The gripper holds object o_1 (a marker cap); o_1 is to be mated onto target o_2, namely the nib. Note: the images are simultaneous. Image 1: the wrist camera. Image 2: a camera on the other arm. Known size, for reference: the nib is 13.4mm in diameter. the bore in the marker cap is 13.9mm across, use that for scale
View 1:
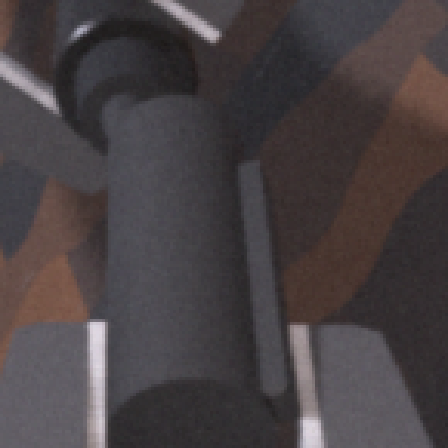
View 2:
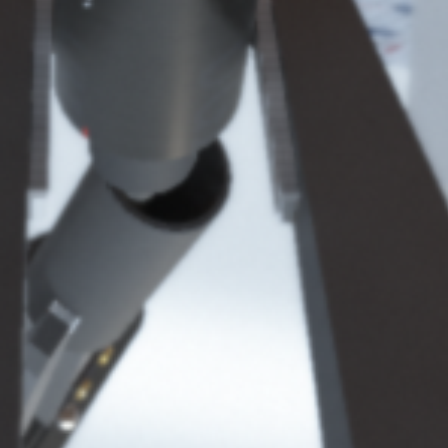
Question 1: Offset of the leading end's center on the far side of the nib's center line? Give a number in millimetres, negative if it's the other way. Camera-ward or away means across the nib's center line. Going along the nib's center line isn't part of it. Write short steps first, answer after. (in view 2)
View 2: leading end at (167,166), nib at (139,183)
View 1: leading end at (175,148), nib at (128,143)
Let g be the gap along the axis, d the offset away from view 2's camera, and s the offset to the right in view 2
s ≈ 3.1 mm
In view 2 it looks -2.3 mm out along the axis: 0.49 g - 0.87 d + 0.02 s = -2.3
In view 1 it looks 1.0 mm out along the axis: 0.38 g + 0.48 d - 0.79 s = 1.0
Solving: g = 3.3 mm, d = 4.6 mm
Answer: 4.6
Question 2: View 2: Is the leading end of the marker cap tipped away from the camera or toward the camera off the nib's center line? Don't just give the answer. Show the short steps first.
Leading end at (167,166)
30 mm back along its center line: (106,254)
If it were straight, that would be at (155,284)
The difference has a component of 20.4 px away from the camera
At about 7.11 px/mm, that's 20.4 / 7.11 = 2.9 mm
Its tail end leans asin(2.9 / 30) = 6° that way, so its leading end points toward the camera
Answer: Toward
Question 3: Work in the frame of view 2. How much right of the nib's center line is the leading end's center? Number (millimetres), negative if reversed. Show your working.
Leading end at (167,166), nib at (139,183)
Gap along the axis ≈ 3.4 mm
Pushed straight on, it lands at (169,151)
Its miss has a component of 27.1 px right
Scale that way ≈ 8.71 px/mm
Offset = 27.1 / 8.71 = 3.1 mm
Answer: 3.1
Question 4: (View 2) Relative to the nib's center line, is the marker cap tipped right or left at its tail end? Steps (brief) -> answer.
Leading end at (167,166)
30 mm back along its center line: (106,254)
If it were straight, that would be at (155,284)
The difference has a component of 51.7 px left
At about 7.56 px/mm, that's 51.7 / 7.56 = 6.8 mm
Its tail end leans asin(6.8 / 30) = 13° that way, so its leading end points right
Answer: Left
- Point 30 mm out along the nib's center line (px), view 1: (136,251)
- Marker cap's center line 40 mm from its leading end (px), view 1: (188,390)
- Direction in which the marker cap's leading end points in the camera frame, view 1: [0.00, -0.59, 0.81]
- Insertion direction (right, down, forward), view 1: [-0.03, -0.37, 0.93]
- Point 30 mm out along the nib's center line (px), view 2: (129,303)
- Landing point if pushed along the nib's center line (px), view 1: (174,138)
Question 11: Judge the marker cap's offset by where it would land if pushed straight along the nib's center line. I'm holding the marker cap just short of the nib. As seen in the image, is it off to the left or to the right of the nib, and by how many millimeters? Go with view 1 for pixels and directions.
To the right, 5.6 mm
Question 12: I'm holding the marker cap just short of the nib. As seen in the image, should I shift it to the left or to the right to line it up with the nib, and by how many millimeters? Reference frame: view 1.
To the left, 5.6 mm
